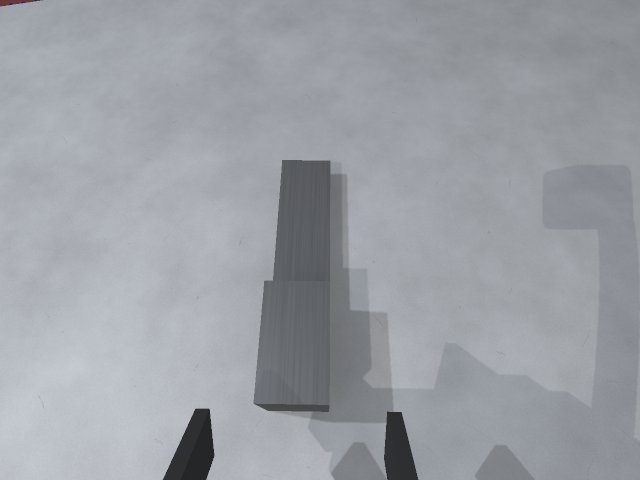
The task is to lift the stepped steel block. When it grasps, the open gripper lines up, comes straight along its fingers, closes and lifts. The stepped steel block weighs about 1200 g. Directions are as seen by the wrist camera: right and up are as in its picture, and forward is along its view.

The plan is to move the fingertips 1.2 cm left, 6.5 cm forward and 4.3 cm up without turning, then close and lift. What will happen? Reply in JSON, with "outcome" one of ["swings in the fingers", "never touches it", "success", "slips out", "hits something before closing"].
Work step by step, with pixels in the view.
Open fingertips: (224, 291) and (342, 292)
Their height above the table: 3.8 cm
Way in: clear.
The fingers overlap it by 2.3 cm from their tips.
Width at the pads: 3.4 cm
Once gripped, the pads press on it head-on.
Weight: about 1200 g
Center of mass: (300, 295)
The pads can hold that.
Answer: {"outcome": "success"}
